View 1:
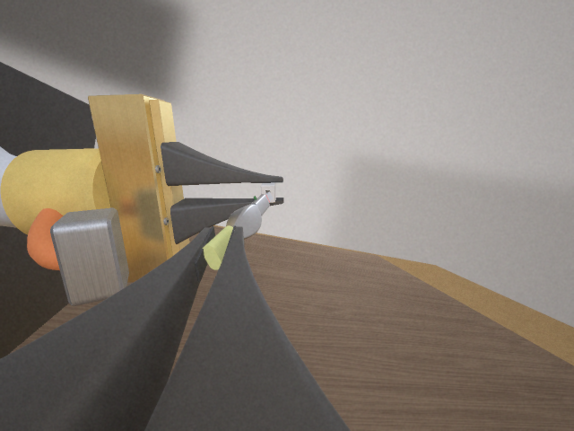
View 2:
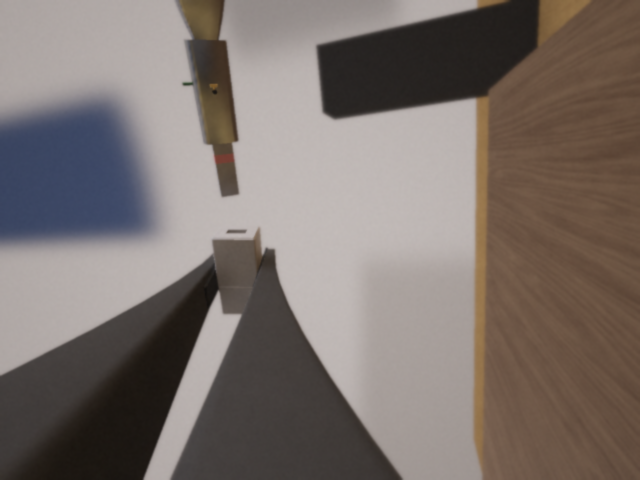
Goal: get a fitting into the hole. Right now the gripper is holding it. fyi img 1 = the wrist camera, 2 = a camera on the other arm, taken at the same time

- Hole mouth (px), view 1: (268, 194)
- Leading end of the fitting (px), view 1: (269, 195)
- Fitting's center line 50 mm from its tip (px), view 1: (245, 221)
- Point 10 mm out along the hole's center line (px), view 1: (267, 197)
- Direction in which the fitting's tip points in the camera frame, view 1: [0.14, -0.28, 0.95]
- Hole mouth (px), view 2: (236, 231)
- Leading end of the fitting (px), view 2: (229, 194)
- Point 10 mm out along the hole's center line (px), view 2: (232, 194)
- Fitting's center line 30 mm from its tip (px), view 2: (208, 58)
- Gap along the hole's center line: 10 mm
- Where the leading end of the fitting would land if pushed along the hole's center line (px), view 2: (233, 229)
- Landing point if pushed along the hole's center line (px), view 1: (270, 192)

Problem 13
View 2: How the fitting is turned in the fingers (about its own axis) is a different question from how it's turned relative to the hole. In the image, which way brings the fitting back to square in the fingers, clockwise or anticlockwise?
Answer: clockwise

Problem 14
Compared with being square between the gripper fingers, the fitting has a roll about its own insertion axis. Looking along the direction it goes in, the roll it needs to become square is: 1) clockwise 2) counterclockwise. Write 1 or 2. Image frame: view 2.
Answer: 1

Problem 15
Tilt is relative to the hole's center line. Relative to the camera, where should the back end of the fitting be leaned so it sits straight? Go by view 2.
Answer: Away from the camera

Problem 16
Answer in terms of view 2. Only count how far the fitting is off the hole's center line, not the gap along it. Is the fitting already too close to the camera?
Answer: No

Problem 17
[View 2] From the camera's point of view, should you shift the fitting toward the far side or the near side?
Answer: The near side

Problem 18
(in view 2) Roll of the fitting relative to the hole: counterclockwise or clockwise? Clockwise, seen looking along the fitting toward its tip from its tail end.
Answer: Counterclockwise

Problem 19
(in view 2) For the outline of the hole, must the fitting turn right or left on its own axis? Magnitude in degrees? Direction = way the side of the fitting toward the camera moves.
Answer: Left, 24°

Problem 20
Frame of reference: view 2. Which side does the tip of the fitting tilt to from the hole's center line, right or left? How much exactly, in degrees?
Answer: Right, 2°

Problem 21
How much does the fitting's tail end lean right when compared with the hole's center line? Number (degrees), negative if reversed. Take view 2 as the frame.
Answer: -2

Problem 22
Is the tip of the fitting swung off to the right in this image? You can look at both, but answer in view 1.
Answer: Yes.

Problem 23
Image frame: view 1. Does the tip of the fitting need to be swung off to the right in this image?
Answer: No.

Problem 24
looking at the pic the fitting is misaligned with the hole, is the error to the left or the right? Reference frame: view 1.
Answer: to the right
